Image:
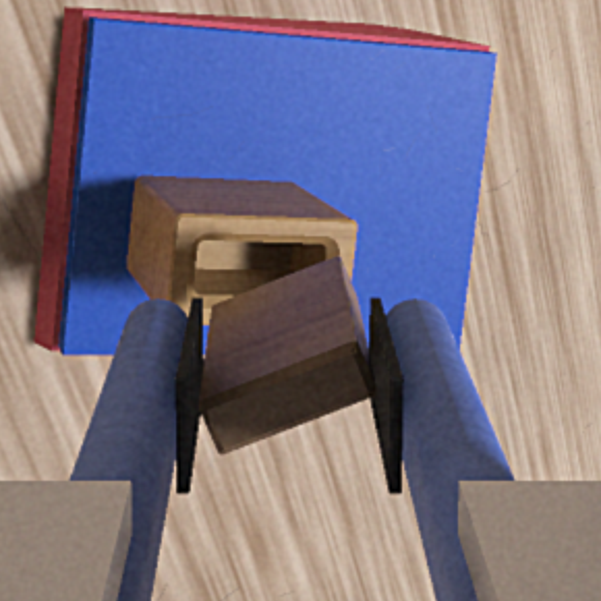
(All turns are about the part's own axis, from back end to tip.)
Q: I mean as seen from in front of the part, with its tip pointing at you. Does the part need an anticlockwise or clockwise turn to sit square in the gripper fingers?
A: Anticlockwise
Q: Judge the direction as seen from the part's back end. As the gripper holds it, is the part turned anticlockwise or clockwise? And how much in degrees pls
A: 22° anticlockwise
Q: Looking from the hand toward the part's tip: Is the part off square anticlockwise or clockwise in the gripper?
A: Anticlockwise
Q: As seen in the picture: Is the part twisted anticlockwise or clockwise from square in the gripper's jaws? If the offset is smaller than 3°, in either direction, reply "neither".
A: Anticlockwise
